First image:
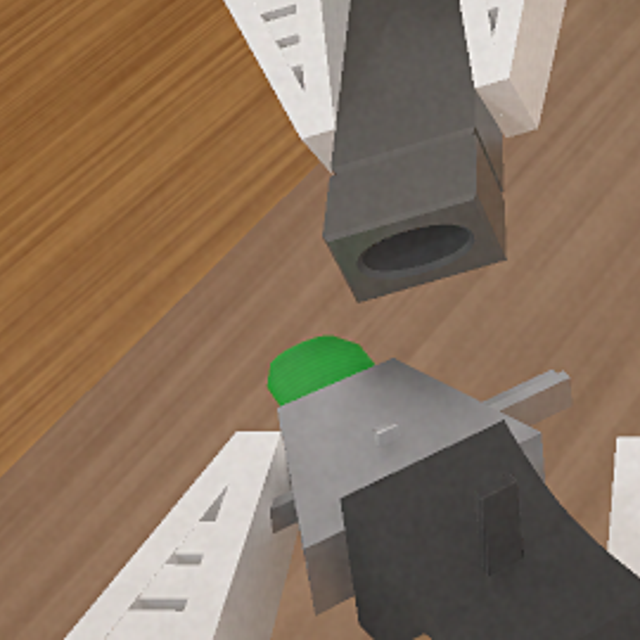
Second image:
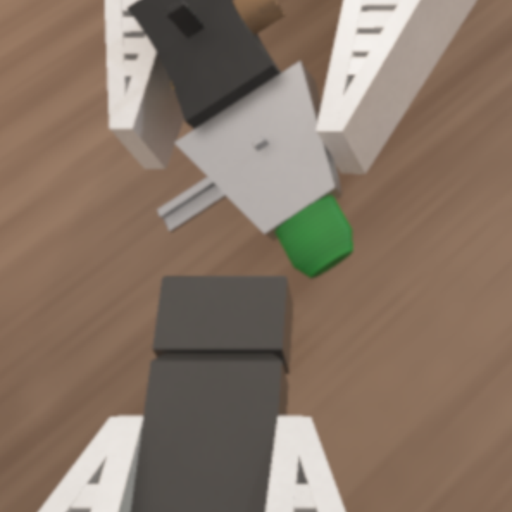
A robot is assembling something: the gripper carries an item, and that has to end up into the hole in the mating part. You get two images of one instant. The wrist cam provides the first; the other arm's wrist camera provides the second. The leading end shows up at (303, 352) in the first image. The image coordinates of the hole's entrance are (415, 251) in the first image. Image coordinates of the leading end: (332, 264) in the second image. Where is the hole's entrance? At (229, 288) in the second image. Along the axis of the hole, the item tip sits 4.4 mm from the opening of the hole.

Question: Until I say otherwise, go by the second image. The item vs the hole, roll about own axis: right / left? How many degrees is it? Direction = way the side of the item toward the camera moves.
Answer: Left, 16.0 degrees
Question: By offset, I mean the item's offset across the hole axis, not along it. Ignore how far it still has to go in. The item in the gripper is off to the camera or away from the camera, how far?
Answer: Away from the camera, 2.3 mm.
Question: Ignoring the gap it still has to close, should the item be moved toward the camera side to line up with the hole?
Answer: Yes
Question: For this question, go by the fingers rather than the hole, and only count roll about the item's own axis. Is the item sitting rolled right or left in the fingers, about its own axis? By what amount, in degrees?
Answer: Right, 2.0 degrees
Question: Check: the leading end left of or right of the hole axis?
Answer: Right
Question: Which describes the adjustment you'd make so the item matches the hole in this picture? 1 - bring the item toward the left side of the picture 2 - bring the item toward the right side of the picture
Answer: 1
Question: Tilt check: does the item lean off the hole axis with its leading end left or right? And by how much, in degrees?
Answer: Right, 29.1 degrees
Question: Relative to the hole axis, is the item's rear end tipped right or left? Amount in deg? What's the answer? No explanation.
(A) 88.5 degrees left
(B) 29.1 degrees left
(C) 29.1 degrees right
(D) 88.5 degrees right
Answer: B
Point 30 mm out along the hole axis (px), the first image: (405, 537)
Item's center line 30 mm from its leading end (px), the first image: (464, 562)
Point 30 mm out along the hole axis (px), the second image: (250, 71)
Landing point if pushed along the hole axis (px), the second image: (330, 299)
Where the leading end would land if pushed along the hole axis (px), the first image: (308, 315)
